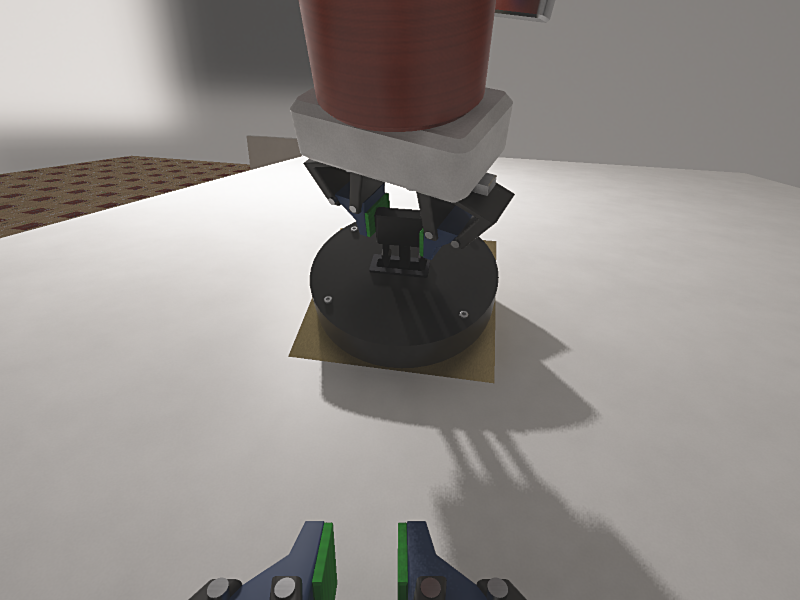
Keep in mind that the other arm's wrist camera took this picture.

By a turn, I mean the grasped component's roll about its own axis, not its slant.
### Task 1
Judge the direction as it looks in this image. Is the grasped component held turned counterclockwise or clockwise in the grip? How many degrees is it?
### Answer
Counterclockwise, 21°
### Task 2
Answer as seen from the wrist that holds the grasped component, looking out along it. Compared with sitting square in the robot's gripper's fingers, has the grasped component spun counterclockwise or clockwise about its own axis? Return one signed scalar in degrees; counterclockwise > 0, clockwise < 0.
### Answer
21
